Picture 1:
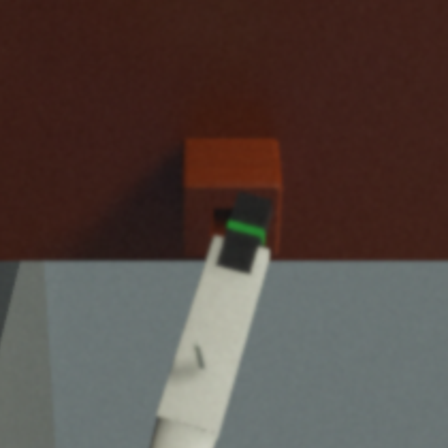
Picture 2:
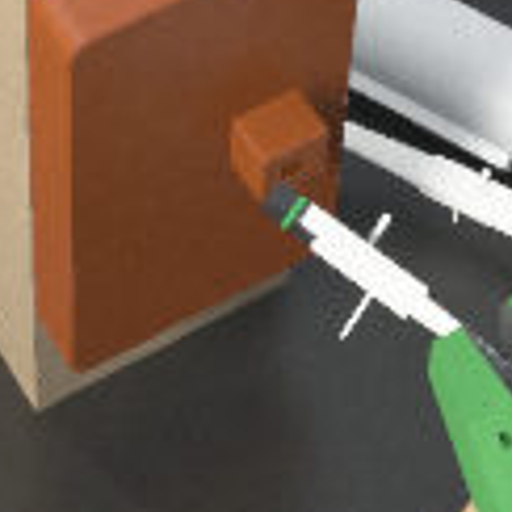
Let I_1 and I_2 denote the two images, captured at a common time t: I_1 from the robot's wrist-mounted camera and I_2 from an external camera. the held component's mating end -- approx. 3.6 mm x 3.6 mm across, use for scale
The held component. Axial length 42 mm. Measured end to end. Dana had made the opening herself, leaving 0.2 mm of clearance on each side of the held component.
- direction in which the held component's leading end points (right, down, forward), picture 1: [0.29, -0.88, 0.38]
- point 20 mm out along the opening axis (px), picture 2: x=375, y=283
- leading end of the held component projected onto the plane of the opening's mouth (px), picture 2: x=258, y=176
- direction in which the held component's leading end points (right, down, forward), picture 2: [-0.81, -0.58, 0.09]
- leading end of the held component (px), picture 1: x=256, y=201
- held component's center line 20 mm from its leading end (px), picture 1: x=198, y=389
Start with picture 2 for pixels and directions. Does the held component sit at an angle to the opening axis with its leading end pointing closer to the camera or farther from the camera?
closer
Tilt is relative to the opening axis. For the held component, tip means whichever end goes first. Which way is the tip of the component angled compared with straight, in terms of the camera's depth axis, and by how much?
Toward the camera, 26.9°
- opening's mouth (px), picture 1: x=230, y=222
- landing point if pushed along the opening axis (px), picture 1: x=254, y=181
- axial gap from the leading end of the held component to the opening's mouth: 3.2 mm
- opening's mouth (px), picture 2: x=295, y=167
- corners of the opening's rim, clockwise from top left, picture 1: x=212, y=208, x=250, y=208, x=249, y=236, x=211, y=236
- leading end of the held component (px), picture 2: x=270, y=194
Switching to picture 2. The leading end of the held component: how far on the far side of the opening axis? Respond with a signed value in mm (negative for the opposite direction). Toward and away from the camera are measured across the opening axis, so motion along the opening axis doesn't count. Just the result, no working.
-4.2
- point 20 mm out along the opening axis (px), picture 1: x=235, y=367
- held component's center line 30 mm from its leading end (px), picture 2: x=455, y=333
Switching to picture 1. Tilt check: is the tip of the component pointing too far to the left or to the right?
right
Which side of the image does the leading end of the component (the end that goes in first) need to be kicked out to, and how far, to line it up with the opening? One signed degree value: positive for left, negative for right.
18.7°
